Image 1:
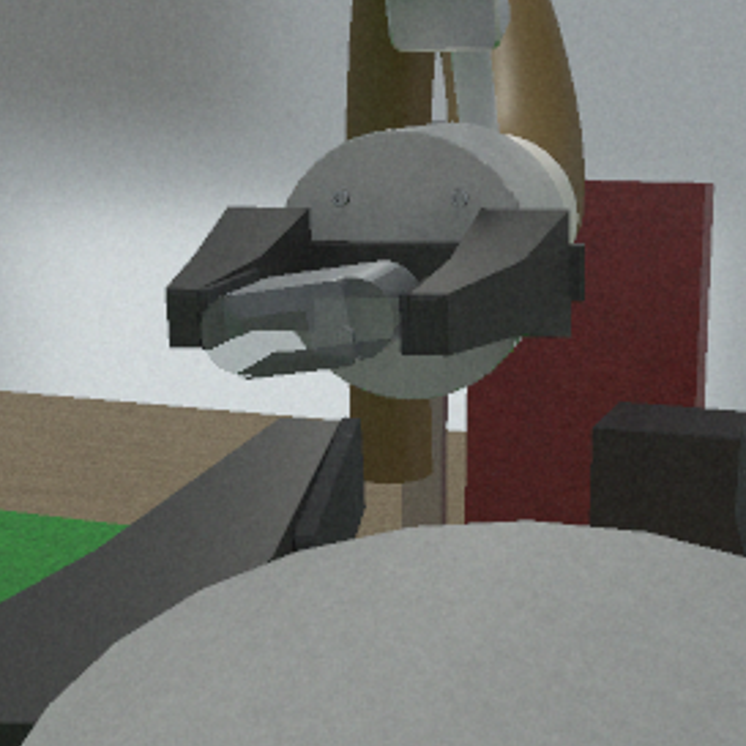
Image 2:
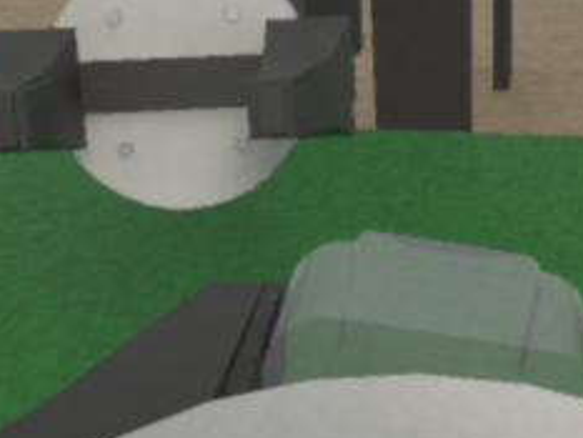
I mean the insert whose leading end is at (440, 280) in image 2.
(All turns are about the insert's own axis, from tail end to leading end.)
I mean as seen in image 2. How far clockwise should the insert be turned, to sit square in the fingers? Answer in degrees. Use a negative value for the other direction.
-9

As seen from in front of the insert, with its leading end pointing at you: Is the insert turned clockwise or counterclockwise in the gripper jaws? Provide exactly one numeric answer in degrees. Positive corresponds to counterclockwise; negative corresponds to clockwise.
9

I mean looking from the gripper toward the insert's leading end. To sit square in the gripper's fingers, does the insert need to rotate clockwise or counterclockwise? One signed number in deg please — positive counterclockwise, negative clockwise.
9

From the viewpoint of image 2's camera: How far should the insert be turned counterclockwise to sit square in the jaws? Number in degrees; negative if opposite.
9
